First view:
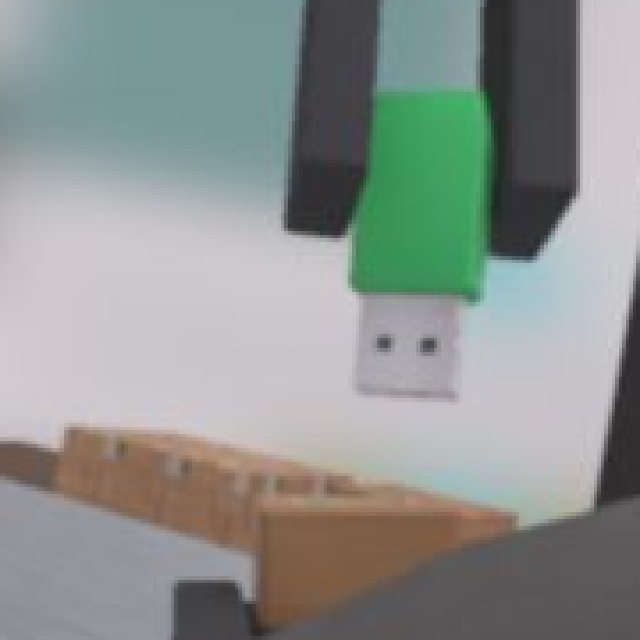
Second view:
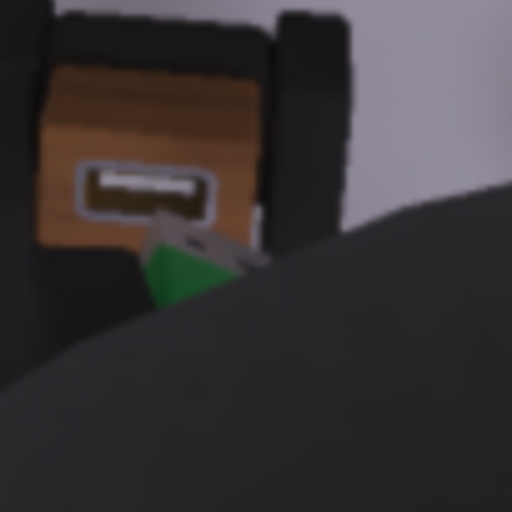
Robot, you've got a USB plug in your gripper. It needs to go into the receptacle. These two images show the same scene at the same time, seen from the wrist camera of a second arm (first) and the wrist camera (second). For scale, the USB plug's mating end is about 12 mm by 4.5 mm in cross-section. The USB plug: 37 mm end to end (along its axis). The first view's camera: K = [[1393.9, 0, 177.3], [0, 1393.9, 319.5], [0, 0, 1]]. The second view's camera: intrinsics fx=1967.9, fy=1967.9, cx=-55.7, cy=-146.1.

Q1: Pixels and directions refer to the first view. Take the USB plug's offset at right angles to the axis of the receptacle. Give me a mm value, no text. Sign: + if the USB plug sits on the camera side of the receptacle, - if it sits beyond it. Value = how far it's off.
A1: -2.6
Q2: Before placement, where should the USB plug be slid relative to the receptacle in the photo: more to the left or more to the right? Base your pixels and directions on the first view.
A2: It should be slid more to the left.
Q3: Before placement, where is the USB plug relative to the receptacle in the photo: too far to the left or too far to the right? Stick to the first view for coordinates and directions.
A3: It's too far to the right.
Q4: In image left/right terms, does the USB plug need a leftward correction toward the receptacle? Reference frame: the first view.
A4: Yes
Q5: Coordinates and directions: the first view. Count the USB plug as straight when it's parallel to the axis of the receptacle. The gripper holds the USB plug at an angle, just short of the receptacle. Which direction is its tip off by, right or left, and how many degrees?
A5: Left, 5.4 degrees
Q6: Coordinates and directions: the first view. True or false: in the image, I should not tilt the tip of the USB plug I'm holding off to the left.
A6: True
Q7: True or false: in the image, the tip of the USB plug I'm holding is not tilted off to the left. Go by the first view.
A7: False
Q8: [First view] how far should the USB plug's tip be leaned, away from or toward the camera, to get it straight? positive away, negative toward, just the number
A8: +10.7°
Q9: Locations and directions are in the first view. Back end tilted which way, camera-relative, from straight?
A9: Away from the camera.
